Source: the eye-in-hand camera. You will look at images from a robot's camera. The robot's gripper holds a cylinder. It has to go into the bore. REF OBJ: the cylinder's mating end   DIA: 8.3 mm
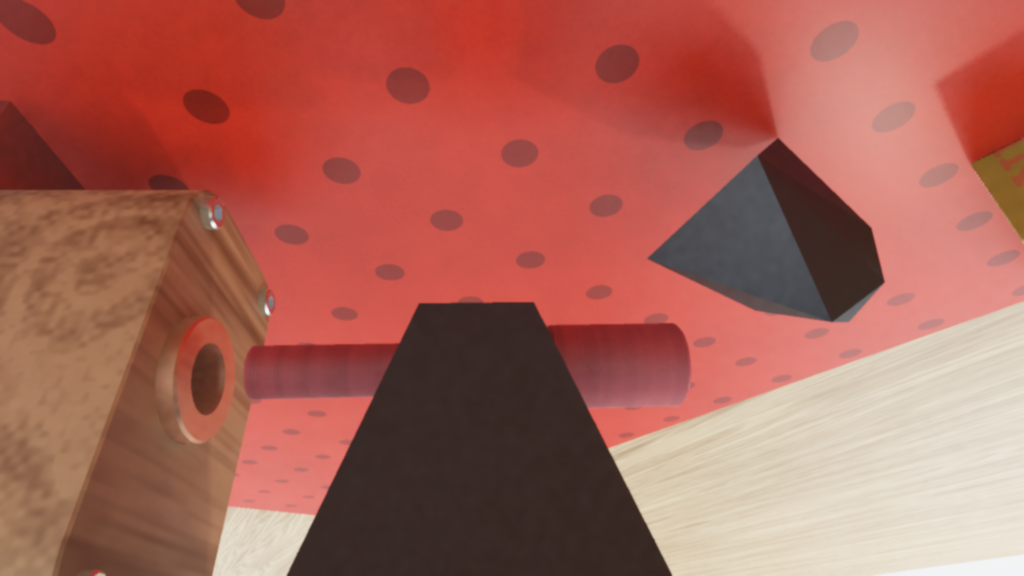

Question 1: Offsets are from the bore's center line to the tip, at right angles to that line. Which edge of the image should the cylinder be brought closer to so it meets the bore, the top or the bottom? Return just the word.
bottom
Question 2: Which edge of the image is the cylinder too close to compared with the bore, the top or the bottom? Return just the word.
top
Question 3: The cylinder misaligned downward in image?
No
